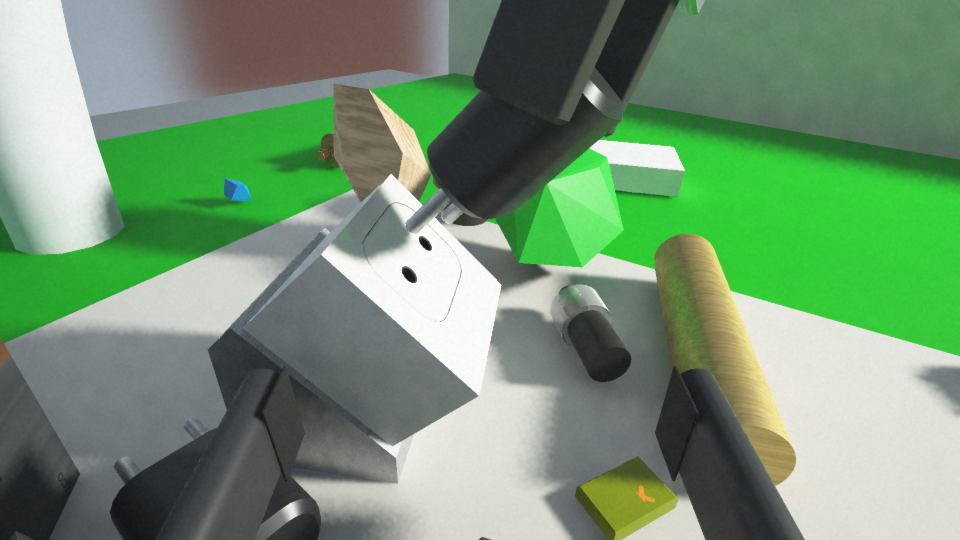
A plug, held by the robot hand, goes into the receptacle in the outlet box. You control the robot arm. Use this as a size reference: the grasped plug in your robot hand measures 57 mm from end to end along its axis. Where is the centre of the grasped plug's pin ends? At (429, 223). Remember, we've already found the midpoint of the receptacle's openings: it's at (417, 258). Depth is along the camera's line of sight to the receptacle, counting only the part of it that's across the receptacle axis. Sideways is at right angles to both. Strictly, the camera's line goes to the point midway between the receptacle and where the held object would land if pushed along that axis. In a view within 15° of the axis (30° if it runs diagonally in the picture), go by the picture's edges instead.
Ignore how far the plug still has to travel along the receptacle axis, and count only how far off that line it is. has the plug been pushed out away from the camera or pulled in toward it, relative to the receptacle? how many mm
pulled in toward the camera, 3 mm

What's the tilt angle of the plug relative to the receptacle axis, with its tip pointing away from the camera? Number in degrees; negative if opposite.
1.4

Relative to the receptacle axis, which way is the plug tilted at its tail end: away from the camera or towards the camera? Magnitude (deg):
1.4 deg towards

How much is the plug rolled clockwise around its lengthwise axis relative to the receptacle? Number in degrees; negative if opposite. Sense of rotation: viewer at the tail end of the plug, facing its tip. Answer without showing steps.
23.0

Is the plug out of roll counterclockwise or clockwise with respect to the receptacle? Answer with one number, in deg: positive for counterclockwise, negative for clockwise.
-23.0

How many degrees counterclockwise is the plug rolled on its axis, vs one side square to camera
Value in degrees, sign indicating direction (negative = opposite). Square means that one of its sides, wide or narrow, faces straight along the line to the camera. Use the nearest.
-14.3

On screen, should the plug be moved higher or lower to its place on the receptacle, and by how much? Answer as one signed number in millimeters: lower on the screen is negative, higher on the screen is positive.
-6 mm

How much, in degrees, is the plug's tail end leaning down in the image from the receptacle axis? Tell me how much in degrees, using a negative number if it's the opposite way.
-2.5
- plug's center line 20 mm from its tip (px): (478, 177)
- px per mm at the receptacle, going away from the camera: 1.7
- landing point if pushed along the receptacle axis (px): (402, 246)
